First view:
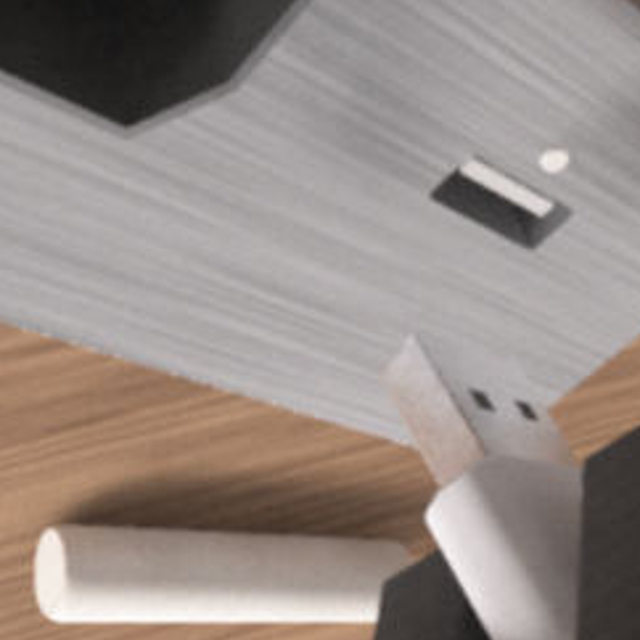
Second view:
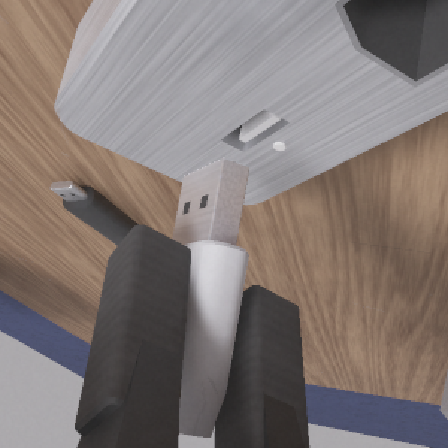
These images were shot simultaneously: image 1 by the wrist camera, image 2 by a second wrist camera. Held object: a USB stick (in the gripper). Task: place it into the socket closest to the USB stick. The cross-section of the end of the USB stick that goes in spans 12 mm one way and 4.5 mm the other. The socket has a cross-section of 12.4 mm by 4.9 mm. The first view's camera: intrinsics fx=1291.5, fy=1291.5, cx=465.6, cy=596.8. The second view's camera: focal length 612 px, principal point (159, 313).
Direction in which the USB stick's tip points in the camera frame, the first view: [-0.45, -0.81, 0.38]
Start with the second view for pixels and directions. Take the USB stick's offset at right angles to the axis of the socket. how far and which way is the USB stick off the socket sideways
4 mm left
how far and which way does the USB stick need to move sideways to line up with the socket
4 mm right
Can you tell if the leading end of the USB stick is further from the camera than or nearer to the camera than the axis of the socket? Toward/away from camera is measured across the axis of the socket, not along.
Nearer
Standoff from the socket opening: 12 mm
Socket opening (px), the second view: (253, 132)
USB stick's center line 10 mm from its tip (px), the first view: (511, 472)
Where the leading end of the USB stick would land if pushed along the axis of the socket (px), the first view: (403, 247)
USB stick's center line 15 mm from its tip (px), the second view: (197, 271)
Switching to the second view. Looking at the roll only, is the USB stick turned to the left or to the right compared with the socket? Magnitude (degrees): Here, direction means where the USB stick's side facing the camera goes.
0°
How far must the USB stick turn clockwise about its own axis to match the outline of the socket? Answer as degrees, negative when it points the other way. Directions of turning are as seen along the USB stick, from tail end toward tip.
0
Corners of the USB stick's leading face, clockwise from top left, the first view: (414, 330), (517, 360), (478, 399), (374, 374)
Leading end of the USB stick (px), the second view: (215, 171)
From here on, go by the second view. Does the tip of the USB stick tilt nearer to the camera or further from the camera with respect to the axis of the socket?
Nearer
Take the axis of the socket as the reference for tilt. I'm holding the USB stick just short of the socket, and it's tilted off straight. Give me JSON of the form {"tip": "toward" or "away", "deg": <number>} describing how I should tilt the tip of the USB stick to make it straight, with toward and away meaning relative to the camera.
{"tip": "away", "deg": 9}
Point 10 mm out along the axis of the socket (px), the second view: (242, 188)
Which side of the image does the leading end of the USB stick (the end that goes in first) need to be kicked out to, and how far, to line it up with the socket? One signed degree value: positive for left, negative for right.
-2°
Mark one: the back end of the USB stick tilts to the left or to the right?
right
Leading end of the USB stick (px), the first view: (448, 367)
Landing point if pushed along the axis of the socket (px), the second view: (230, 101)
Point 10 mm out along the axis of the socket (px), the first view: (546, 304)
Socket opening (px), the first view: (504, 204)
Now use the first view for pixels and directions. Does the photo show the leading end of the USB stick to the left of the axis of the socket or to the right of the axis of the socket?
Left
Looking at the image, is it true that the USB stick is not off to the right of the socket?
Yes
